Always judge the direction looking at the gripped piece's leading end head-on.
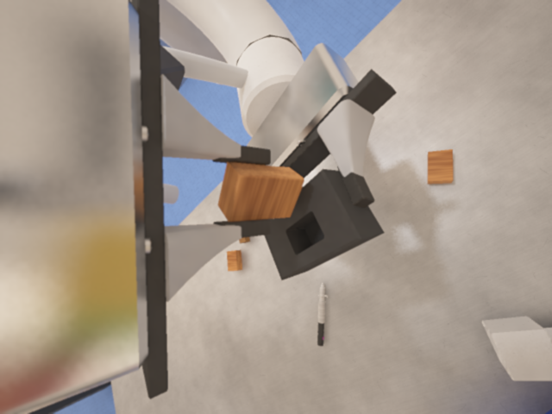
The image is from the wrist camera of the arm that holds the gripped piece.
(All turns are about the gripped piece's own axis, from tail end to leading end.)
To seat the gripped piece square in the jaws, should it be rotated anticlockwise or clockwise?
clockwise
